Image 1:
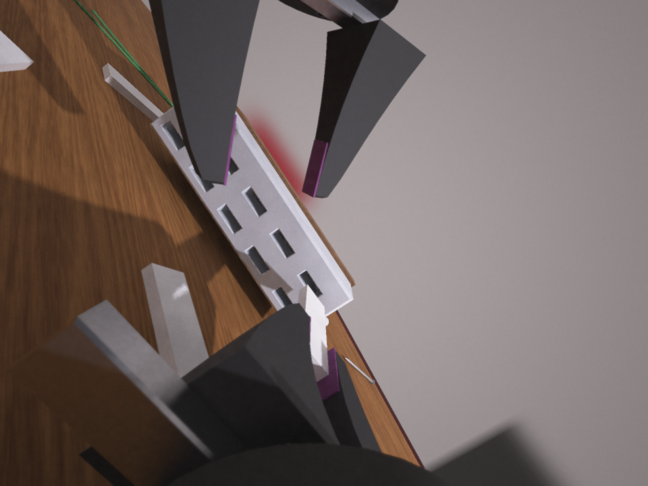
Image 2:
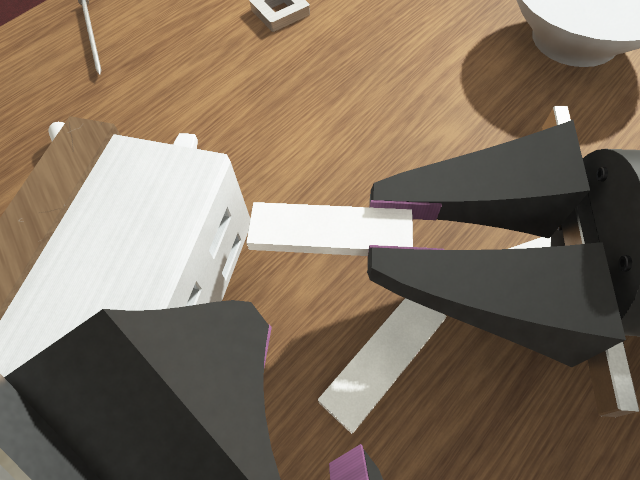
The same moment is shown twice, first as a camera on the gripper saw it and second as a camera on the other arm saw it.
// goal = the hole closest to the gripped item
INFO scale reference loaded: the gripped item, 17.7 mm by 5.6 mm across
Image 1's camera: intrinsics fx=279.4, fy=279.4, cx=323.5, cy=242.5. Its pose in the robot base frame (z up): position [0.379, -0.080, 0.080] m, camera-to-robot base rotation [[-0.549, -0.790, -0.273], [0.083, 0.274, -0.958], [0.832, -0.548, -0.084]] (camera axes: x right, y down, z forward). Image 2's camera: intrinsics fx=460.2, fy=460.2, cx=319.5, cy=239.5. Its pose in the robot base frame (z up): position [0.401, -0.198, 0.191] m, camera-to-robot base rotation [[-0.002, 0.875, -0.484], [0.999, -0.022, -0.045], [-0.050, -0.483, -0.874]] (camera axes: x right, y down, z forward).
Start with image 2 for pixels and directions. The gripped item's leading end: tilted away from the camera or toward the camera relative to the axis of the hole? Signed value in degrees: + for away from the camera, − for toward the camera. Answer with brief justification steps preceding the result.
If it were straight, the gripped item would be seen about 72° from end-on
It's seen about 78° from end-on
Its tail end leans 78 - 72 = 6° away from the camera, so its leading end points toward the camera
Answer: -6
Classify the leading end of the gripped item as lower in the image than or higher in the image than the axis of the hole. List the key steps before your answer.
Leading end at [251, 225], hole at [220, 232]
Gap along the axis ≈ 9.7 mm
Pushed straight in, it lands at [227, 220]
Its miss has a component of 12.9 px up in the image
Scale that way ≈ 2.63 px/mm
Offset = 12.9 / 2.63 = 4.9 mm
Answer: Higher
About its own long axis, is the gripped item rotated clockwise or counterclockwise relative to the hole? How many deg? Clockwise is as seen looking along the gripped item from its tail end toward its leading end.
1° counterclockwise
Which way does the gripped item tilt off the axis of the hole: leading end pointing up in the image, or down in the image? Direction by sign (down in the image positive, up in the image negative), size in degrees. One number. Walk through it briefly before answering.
Leading end at [251, 225]
50 mm back along its center line: [383, 232]
If it were straight, that would be at [380, 252]
The difference has a component of 20.3 px up in the image
At about 2.72 px/mm, that's 20.3 / 2.72 = 7.5 mm
Its tail end leans asin(7.5 / 50) = 9° that way, so its leading end points down in the image
Answer: +9
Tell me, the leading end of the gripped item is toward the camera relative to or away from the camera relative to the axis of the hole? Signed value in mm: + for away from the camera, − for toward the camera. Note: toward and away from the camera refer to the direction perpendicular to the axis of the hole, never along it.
+4.0
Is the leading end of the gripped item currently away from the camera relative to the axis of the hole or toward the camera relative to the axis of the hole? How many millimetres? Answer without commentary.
4.0 mm away
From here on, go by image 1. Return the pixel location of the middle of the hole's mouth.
[310, 284]
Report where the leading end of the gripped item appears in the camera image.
[312, 298]
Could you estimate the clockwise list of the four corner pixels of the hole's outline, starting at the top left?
[298, 275], [306, 270], [321, 294], [313, 299]
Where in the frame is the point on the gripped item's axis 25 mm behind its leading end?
[311, 318]
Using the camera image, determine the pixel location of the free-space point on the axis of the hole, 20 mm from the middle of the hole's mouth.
[306, 292]
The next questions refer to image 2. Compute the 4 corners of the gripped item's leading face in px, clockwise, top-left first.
[253, 202], [255, 210], [248, 249], [246, 242]
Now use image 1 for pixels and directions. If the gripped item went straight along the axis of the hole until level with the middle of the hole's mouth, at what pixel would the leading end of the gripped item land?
[313, 294]
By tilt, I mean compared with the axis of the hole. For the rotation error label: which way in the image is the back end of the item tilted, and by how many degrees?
Right, 5°
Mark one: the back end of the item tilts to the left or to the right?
right
